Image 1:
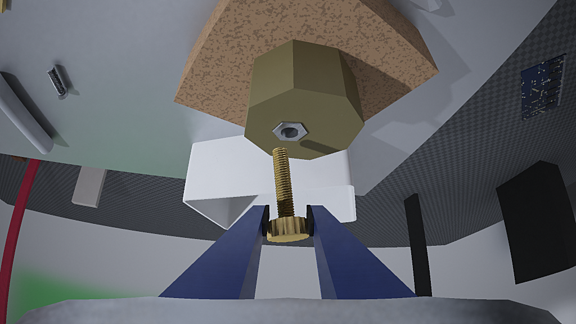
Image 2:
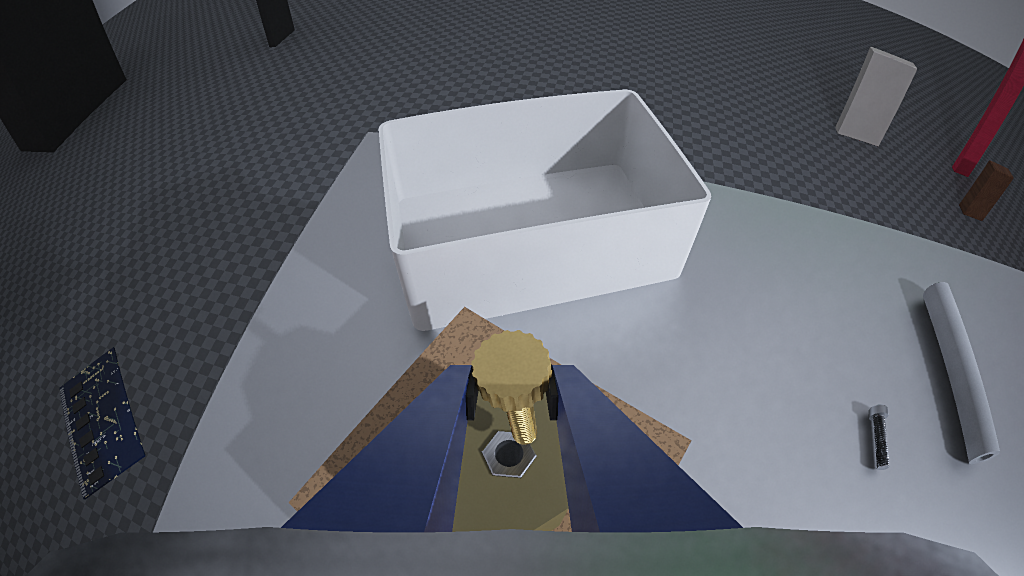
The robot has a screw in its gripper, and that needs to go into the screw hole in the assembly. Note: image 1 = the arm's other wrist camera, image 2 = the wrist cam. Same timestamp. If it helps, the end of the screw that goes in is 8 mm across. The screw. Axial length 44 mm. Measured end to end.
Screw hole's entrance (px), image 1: (289, 132)
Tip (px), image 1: (279, 150)
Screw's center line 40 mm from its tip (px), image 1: (287, 228)
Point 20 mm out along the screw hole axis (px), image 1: (290, 167)
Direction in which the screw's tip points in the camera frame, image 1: [-0.10, -0.89, 0.44]
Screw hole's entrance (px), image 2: (509, 453)
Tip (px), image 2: (524, 433)
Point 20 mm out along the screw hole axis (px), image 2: (508, 432)
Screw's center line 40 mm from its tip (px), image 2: (512, 371)
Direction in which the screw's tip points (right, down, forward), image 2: [0.10, 0.63, 0.77]
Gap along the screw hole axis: 8.3 mm
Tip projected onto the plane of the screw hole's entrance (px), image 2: (524, 442)
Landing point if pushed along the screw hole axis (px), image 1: (280, 137)
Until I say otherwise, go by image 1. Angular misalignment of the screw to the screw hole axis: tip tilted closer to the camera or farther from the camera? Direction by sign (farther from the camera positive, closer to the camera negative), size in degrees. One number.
-3
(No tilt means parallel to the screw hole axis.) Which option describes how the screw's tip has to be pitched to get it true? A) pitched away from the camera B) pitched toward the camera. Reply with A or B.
A
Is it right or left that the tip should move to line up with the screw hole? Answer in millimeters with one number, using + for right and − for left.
+4.9
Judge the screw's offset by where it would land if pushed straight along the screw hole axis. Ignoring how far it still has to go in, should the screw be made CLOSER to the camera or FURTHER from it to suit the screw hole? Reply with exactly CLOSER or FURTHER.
CLOSER
